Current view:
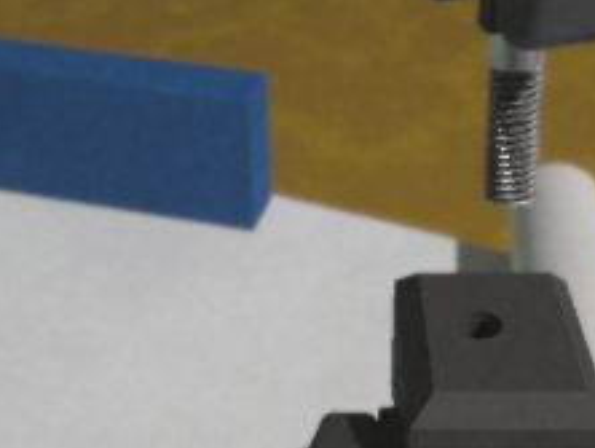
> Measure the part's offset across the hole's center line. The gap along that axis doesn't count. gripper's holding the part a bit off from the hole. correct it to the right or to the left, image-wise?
to the left

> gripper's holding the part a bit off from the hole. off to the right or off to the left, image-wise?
to the right

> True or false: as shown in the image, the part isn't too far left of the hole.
True

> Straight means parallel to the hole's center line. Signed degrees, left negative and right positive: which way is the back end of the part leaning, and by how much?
-2°

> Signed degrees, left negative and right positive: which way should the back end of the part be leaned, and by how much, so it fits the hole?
+2°

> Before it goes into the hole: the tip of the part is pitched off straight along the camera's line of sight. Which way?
Toward the lens

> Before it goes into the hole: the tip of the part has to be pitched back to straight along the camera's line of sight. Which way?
Away from the lens

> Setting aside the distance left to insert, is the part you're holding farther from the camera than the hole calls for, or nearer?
Nearer
